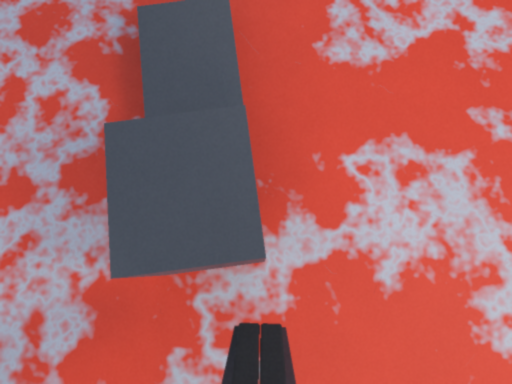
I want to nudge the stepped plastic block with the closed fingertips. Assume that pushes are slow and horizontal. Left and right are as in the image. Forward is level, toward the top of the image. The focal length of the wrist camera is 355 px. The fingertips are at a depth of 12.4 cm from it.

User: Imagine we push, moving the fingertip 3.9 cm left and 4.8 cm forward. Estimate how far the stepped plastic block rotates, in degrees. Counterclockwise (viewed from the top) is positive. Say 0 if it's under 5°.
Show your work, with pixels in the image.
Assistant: The push goes from (259, 343) to (156, 207).
In the image, it goes mostly up.
The center of mass is at (196, 163). Projected to the push's height, it's at (181, 137).
The push's line passes left of the center of mass.
Pushing up, left of the center of mass, turns it clockwise.
Answer: -14

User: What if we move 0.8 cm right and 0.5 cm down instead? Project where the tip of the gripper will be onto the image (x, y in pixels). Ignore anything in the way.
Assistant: (281, 340)

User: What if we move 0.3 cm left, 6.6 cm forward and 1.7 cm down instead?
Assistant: (253, 174)
